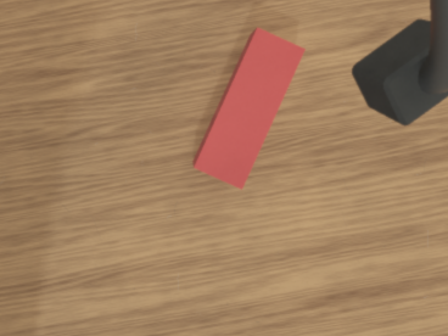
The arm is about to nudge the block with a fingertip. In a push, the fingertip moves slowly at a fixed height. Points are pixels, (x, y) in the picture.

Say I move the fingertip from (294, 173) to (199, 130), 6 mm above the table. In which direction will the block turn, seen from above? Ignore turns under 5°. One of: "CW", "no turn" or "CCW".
CW
